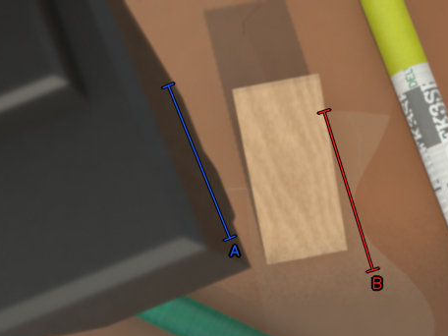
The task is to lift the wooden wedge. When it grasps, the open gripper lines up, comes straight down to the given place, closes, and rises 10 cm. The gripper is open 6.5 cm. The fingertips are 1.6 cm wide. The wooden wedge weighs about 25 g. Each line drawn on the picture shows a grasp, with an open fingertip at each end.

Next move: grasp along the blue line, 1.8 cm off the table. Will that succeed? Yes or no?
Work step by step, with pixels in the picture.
Open fingertips: (168, 85) and (229, 238)
Way in: clear.
Between the pads: nothing. They close 0.8 cm to the side of it.
Answer: No
